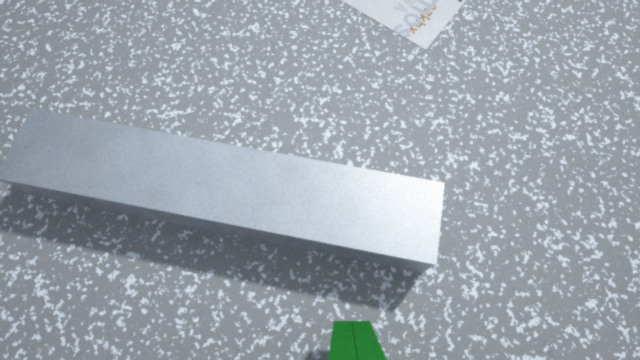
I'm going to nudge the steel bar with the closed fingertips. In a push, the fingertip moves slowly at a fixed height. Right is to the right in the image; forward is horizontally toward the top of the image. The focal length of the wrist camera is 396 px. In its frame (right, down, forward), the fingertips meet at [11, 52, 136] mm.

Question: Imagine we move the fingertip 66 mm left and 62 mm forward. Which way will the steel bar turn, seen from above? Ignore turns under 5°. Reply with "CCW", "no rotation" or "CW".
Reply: no rotation
